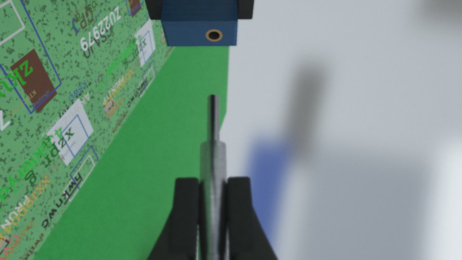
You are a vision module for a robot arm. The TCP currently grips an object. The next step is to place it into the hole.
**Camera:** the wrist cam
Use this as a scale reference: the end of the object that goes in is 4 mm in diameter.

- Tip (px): [213, 96]
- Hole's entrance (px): [214, 35]
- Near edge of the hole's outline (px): [214, 31]
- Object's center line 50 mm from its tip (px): [213, 258]
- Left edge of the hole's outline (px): [208, 35]
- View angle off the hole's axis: 46 deg
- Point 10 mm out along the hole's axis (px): [214, 55]
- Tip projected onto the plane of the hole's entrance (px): [213, 31]

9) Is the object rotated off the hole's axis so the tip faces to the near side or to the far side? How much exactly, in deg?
0 deg

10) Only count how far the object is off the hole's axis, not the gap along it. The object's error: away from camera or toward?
Toward the camera.

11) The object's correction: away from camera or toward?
Away from the camera.
